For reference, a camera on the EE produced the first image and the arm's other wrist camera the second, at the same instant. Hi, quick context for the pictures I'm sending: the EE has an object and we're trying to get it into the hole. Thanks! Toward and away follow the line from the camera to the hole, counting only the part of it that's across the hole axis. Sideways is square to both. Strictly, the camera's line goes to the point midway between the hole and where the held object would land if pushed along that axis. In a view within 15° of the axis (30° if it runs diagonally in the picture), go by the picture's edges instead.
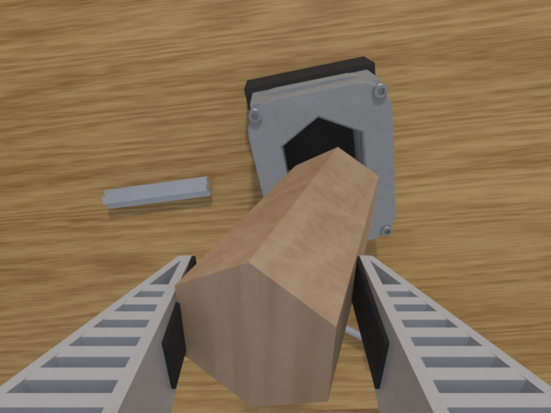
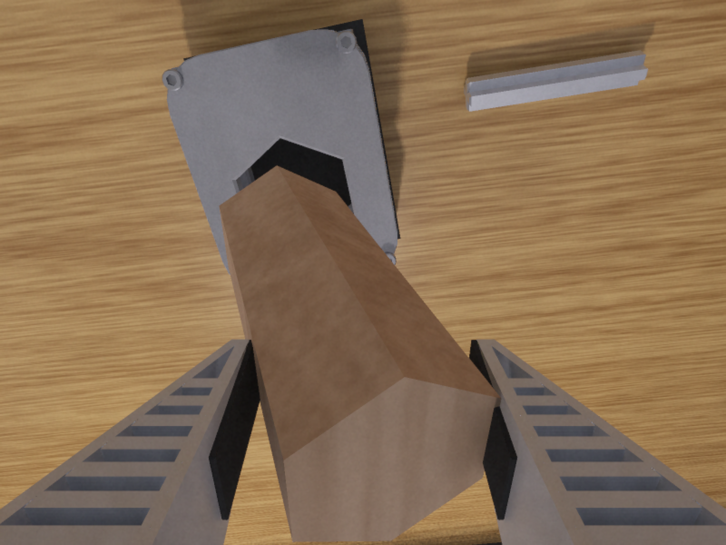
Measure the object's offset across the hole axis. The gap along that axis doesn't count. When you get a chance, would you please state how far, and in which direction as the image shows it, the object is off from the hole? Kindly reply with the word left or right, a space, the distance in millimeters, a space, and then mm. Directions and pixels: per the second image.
left 0.7 mm
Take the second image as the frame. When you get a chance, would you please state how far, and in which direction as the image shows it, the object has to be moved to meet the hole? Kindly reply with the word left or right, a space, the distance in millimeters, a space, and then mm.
right 0.7 mm
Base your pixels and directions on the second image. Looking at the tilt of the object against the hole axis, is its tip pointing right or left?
left
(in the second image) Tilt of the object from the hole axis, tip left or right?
left
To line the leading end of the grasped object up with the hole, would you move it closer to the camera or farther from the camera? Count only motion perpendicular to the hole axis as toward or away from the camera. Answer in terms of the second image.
farther
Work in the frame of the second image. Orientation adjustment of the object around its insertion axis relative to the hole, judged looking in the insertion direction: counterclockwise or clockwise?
counterclockwise
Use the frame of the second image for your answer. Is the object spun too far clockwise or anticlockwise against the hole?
clockwise
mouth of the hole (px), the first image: [324, 161]
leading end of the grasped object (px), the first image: [333, 193]
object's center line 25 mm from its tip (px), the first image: [320, 217]
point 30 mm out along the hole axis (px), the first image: [333, 189]
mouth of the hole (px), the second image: [296, 200]
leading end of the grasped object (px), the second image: [281, 228]
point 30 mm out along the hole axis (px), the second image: [283, 231]
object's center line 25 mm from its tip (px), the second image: [301, 269]
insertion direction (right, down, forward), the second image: [0.01, -0.45, 0.90]
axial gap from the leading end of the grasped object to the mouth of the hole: 0.0313 m
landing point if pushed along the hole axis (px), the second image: [295, 197]
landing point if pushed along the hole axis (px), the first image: [324, 164]
